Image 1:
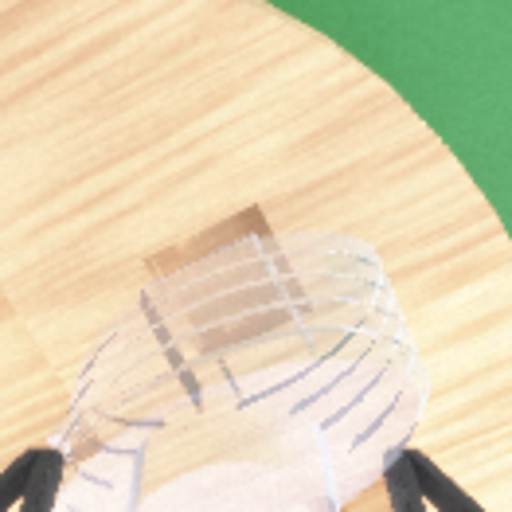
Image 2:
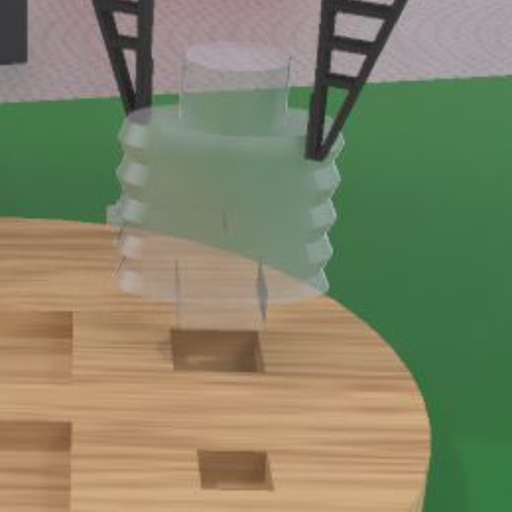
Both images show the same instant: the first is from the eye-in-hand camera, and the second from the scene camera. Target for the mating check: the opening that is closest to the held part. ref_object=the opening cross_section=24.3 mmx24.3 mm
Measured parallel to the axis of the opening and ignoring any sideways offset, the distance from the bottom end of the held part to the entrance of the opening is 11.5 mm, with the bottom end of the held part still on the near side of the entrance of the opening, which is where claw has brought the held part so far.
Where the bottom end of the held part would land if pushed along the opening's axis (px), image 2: (215, 349)
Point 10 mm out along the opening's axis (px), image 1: (228, 305)
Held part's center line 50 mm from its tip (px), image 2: (231, 135)
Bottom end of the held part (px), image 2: (218, 311)
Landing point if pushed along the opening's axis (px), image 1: (227, 285)
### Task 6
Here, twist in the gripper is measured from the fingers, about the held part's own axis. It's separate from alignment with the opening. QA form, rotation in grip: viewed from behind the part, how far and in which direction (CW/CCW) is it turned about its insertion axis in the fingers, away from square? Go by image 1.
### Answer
27.5° CCW
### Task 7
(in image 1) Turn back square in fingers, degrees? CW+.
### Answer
+27.5°
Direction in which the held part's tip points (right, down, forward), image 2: [-0.03, 0.89, 0.46]
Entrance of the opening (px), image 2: (216, 349)
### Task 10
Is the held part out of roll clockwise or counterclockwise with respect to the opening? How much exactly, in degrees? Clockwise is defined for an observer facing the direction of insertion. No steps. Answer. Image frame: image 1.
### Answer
0.0°
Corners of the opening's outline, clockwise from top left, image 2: (169, 327), (257, 329), (265, 372), (173, 370)
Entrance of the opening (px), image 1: (228, 285)
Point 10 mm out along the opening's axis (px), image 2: (218, 316)
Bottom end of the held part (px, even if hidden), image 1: (227, 309)
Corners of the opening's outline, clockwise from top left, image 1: (141, 259), (256, 202), (313, 310), (202, 362)
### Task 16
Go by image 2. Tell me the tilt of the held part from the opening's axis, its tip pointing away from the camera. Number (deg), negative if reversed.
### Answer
-0.1
